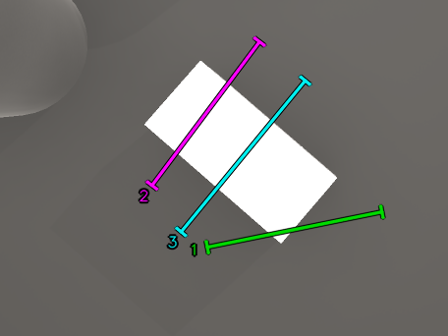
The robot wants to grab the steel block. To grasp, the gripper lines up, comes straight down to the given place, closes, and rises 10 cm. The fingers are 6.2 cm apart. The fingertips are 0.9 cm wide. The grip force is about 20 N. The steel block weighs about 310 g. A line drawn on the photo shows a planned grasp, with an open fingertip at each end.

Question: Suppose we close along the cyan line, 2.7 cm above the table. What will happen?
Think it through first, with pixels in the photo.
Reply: Open fingertips: (181, 231) and (305, 80)
Way in: clear.
Between the pads: nothing. They close 0.3 cm short of it.
Answer: The fingers miss it, and close on air.
